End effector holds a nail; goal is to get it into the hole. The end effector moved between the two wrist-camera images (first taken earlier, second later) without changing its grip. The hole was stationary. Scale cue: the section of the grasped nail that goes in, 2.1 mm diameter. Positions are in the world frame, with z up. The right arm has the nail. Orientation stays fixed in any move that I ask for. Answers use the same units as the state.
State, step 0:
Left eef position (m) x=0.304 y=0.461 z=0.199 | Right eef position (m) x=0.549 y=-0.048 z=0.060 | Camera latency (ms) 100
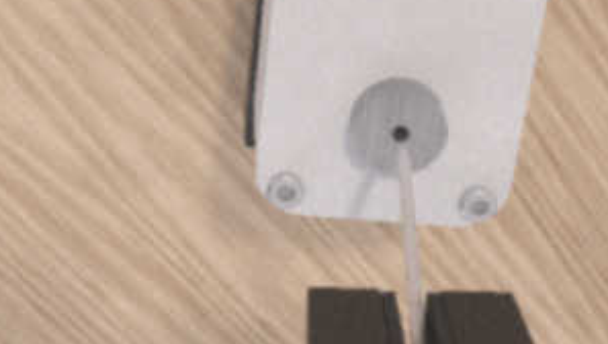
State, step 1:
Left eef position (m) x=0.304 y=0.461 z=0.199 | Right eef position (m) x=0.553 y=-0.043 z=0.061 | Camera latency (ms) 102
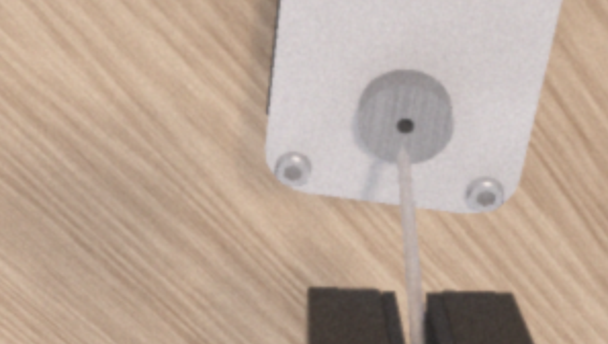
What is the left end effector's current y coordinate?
0.461 m
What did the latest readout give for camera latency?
102 ms
